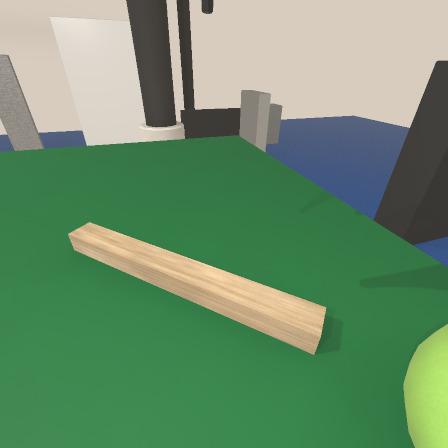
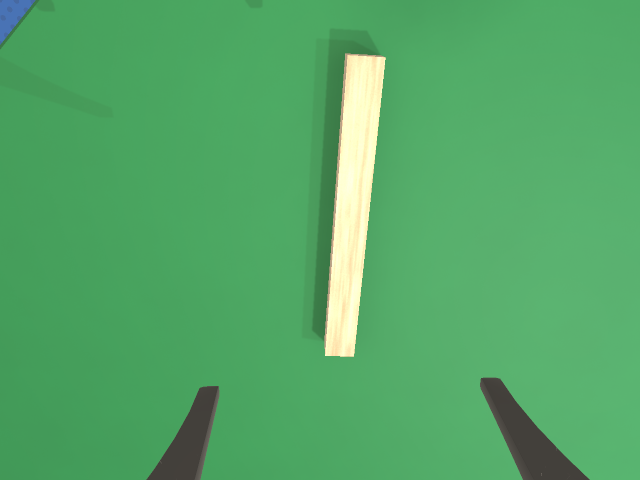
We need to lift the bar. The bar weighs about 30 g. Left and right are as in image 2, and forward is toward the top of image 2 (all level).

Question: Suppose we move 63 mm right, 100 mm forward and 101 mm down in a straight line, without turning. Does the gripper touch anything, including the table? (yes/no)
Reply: no
